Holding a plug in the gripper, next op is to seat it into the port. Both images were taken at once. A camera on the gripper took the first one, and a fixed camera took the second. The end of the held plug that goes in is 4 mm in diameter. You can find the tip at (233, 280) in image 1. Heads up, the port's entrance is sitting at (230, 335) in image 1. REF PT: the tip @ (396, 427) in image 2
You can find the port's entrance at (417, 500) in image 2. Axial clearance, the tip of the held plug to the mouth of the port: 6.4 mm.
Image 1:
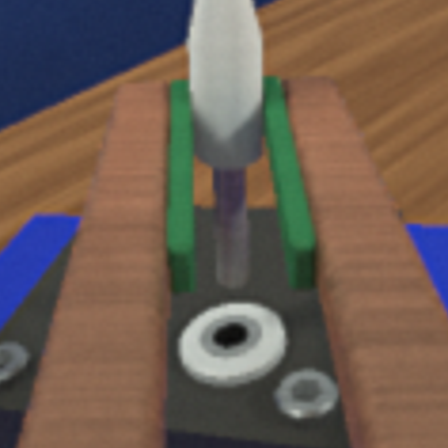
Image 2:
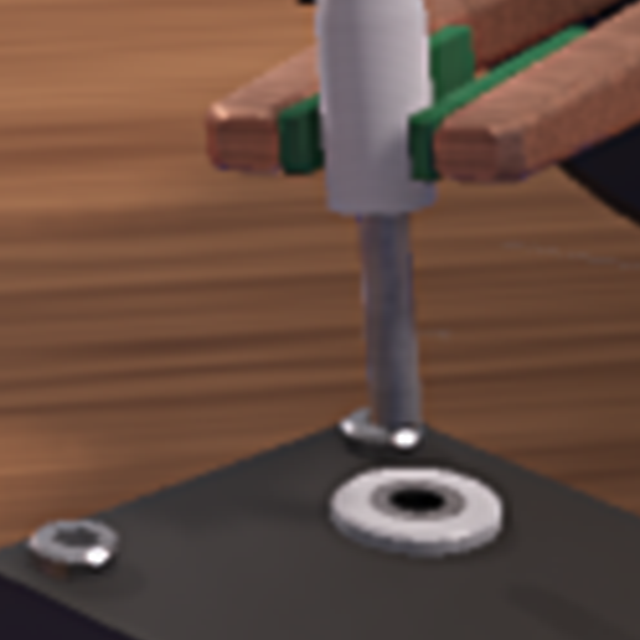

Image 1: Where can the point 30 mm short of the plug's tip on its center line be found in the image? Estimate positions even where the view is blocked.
(225, 56)
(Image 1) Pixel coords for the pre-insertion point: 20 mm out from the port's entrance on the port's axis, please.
(200, 188)
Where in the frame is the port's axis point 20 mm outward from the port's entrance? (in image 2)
(430, 263)
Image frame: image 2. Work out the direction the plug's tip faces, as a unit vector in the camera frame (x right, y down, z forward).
[0.05, 0.95, 0.31]
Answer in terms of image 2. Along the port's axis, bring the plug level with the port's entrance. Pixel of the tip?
(392, 502)
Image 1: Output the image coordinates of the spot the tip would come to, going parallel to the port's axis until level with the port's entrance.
(242, 326)
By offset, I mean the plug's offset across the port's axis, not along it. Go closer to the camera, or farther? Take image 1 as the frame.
Closer.
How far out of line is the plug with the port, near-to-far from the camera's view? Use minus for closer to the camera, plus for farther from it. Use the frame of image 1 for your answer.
+1.2 mm
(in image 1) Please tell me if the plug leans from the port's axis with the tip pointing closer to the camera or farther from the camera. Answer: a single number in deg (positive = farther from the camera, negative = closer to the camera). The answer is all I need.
+5
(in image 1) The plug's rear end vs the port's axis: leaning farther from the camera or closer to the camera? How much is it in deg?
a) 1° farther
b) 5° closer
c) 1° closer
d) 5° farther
b
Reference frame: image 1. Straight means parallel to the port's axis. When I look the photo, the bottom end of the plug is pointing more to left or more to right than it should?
left
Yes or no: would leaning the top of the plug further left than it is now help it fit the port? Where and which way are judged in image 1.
yes
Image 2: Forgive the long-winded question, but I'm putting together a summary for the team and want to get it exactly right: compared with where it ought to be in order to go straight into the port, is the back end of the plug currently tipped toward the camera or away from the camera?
Away
